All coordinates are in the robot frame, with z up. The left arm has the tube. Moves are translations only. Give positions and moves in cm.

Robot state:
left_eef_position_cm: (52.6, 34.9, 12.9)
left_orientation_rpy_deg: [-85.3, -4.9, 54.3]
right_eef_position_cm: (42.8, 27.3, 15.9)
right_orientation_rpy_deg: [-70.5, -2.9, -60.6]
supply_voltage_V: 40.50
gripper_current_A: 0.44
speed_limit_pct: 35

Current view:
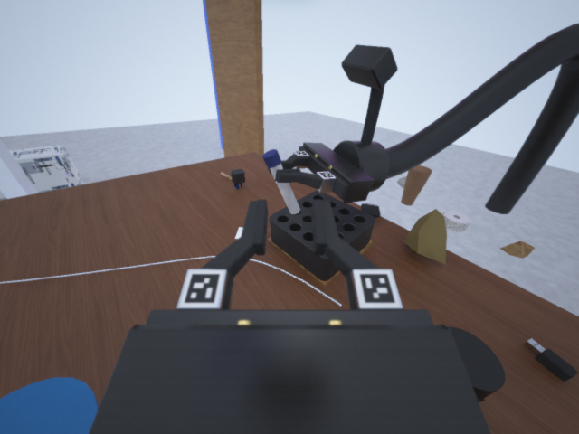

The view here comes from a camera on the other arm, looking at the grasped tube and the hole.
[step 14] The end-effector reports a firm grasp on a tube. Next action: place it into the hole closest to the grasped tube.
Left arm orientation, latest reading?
[-85.3, -4.9, 54.3]
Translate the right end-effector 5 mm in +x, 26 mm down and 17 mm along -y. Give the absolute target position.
(43.3, 25.6, 13.3)
